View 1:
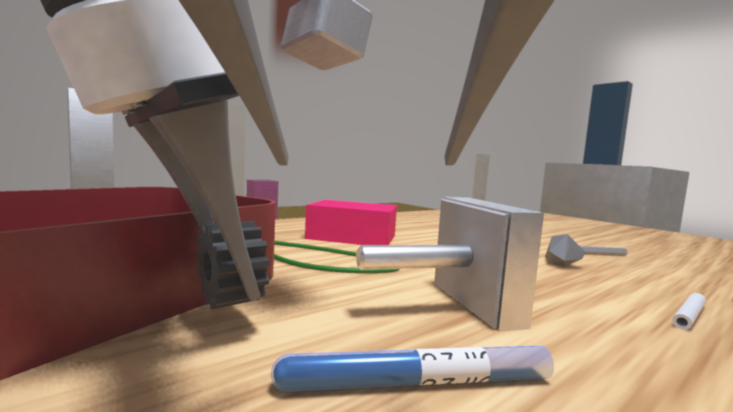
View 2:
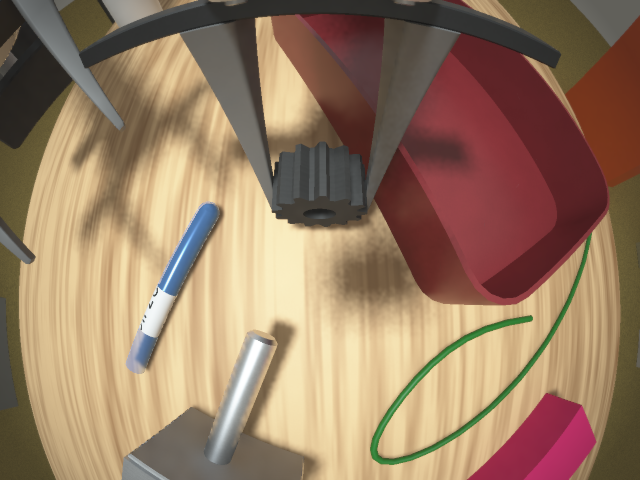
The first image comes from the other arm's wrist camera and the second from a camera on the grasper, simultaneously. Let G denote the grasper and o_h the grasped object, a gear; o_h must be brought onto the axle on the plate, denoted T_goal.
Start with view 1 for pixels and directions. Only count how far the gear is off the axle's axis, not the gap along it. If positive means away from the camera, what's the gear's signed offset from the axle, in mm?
+2.4 mm

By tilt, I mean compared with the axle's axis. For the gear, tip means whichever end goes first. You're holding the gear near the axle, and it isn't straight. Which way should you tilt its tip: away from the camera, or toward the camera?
toward

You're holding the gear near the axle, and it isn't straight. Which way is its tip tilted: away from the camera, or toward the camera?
away

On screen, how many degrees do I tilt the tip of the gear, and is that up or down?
6°, down
